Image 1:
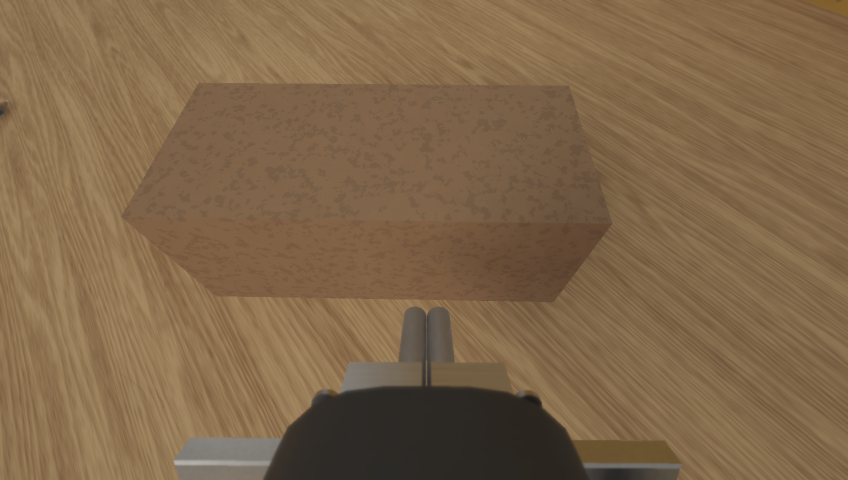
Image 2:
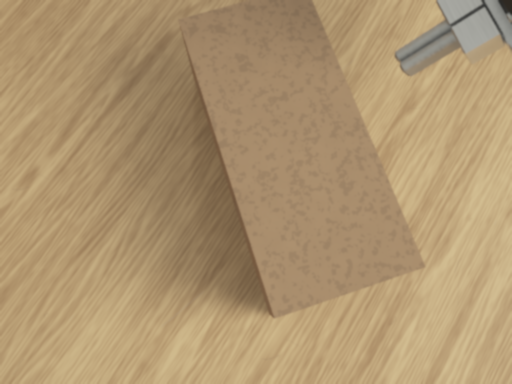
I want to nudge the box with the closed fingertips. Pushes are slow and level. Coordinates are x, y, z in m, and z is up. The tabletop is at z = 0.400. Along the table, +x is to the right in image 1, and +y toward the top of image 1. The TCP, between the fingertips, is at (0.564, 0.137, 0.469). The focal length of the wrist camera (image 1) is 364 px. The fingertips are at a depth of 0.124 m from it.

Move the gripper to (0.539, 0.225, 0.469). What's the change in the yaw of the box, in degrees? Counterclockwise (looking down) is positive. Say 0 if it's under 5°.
0
